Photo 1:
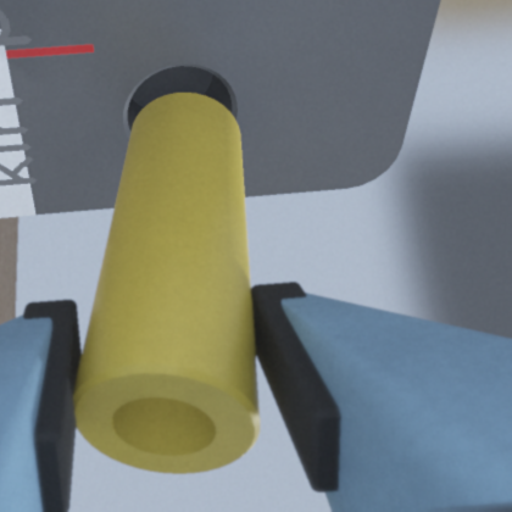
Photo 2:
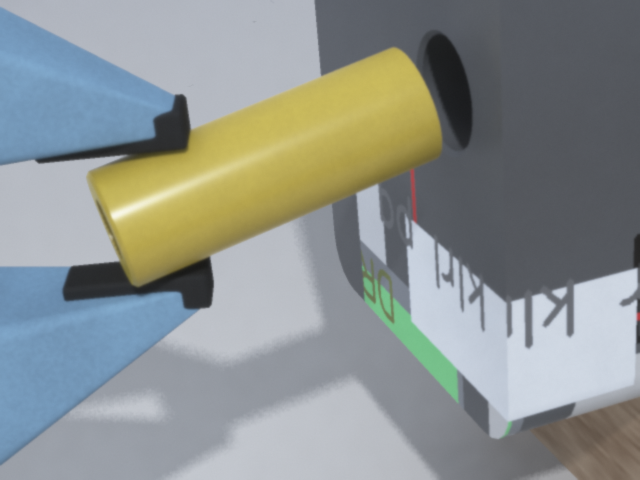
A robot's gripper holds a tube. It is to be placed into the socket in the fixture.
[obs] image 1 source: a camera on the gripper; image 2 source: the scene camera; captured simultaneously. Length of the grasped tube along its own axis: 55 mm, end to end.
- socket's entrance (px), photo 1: (180, 116)
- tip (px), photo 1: (185, 140)
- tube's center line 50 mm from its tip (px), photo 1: (166, 388)
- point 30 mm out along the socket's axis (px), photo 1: (209, 220)
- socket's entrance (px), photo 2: (443, 94)
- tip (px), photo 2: (413, 103)
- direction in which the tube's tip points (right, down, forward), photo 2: [0.90, -0.39, 0.20]
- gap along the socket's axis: 6.3 mm
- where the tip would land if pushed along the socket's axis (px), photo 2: (447, 96)
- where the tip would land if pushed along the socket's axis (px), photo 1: (180, 123)

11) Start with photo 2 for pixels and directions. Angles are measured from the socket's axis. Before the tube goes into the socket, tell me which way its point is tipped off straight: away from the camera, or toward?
Toward

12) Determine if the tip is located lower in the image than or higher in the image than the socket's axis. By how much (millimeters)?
lower, 0.6 mm

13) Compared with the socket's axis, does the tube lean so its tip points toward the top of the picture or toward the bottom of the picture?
up

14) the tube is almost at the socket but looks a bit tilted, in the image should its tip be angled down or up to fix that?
its tip should be angled down.

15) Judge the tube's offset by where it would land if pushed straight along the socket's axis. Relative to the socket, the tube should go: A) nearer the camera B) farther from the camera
B

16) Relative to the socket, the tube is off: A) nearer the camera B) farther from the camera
A
